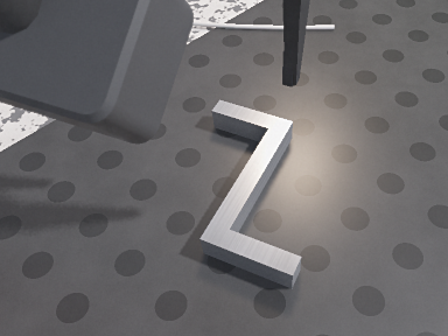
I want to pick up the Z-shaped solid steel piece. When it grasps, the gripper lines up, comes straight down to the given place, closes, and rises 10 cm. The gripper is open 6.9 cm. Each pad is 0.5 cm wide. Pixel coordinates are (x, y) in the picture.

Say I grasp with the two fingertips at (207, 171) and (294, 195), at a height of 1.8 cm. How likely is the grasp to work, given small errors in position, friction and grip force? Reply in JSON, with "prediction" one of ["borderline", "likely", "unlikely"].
{"prediction": "borderline"}
